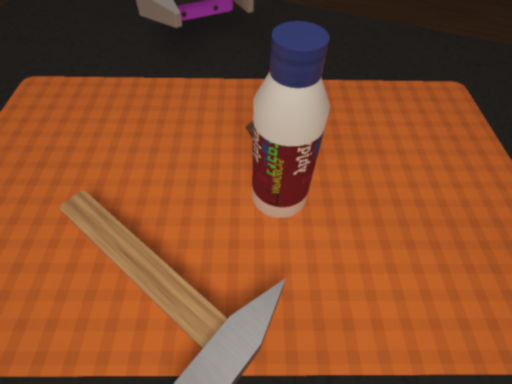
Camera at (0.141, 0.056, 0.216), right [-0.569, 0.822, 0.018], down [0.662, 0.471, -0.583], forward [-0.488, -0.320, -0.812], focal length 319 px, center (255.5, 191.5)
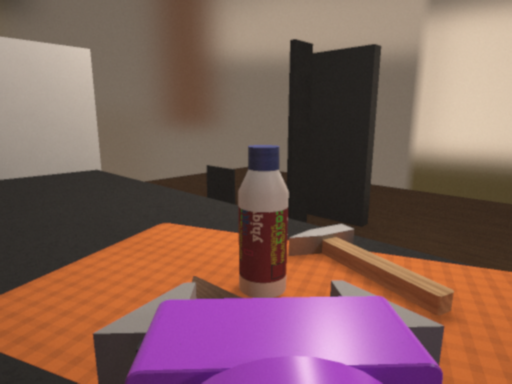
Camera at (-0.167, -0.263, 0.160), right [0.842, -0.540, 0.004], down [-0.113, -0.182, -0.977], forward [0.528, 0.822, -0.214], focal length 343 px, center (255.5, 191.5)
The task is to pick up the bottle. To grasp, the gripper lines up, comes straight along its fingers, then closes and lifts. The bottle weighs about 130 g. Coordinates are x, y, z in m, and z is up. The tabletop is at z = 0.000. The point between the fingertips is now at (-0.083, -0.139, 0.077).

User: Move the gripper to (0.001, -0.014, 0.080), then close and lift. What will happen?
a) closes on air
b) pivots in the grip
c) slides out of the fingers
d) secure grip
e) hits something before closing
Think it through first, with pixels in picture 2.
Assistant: Open fingertips: (227, 207) and (298, 206)
Their height above the table: 0.080 m
Way in: clear.
The fingers overlap it by 0.020 m from their tips.
Width at the pads: 0.044 m
Once gripped, the pads press on it about 5° from head-on.
Weight: about 130 g
Center of mass: (263, 228)
The pads can hold that.
Answer: d

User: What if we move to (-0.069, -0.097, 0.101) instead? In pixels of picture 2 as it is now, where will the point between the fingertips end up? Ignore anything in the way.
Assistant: (243, 219)

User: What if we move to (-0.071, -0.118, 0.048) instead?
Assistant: (260, 319)
